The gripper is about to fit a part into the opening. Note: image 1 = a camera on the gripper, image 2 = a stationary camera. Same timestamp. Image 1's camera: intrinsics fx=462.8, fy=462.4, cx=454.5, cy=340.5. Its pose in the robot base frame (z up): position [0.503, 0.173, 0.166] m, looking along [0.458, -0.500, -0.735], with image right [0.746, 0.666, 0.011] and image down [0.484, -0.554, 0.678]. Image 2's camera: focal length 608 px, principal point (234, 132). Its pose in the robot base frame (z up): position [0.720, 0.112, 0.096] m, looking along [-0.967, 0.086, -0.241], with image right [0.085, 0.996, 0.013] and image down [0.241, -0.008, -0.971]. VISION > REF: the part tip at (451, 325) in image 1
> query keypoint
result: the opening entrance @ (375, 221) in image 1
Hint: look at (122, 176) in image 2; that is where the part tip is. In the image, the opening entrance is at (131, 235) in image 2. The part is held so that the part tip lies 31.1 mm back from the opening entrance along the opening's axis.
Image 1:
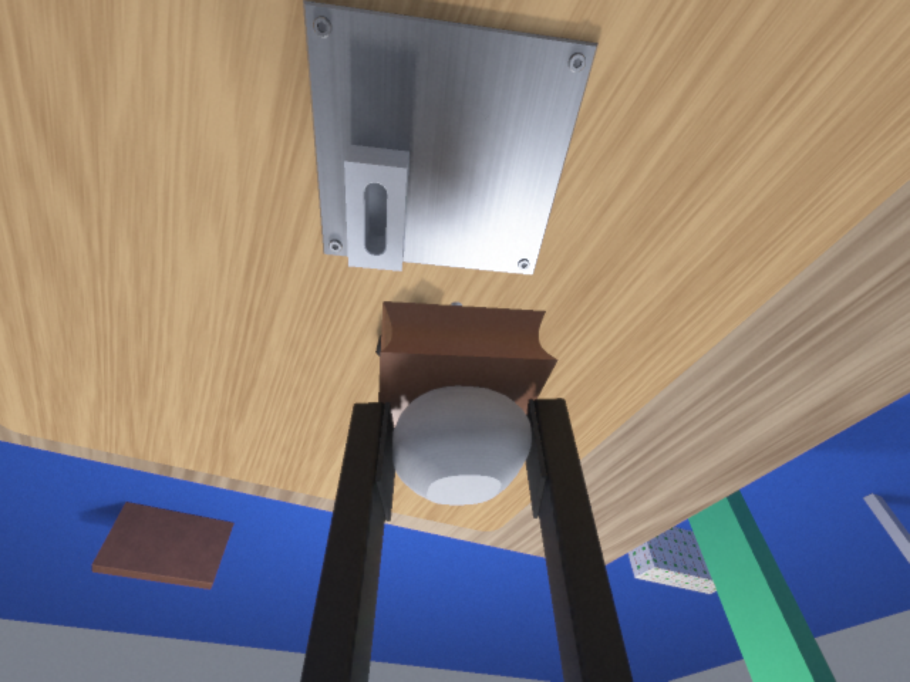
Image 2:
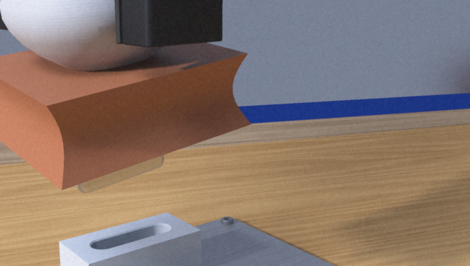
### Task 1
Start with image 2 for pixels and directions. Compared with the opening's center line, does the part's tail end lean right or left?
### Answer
left

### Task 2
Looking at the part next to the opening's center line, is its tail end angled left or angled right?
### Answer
left
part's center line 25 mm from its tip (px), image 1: (456, 387)
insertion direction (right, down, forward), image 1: [-0.01, -0.68, 0.74]
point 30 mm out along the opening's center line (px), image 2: (129, 145)

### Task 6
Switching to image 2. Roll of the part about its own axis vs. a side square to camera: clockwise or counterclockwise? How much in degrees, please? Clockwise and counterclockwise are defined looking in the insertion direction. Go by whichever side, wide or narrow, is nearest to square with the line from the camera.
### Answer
25.5 degrees counterclockwise

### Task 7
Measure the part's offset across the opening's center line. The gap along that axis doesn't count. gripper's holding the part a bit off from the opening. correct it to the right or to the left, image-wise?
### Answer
to the right

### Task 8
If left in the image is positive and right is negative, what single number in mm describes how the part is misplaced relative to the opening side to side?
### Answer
+2 mm
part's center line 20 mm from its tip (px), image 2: (112, 102)

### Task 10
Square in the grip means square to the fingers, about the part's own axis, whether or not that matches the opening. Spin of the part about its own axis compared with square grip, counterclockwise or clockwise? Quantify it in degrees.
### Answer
9.6 degrees clockwise

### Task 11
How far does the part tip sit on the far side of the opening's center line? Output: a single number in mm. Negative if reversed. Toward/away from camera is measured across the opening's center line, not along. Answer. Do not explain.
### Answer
-35

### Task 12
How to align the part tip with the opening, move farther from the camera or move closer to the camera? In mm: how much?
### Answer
35 mm farther

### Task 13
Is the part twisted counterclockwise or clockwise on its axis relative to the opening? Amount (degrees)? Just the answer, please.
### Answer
1.3 degrees clockwise

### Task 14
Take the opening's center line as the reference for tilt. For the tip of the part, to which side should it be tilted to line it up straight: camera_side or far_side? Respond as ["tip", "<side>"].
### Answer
["tip", "camera_side"]
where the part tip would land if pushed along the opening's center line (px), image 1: (451, 273)
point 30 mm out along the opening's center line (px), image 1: (364, 268)

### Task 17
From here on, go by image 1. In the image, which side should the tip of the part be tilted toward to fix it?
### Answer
Right

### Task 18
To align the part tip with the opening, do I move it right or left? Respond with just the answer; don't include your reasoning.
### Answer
left

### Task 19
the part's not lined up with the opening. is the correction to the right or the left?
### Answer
to the left
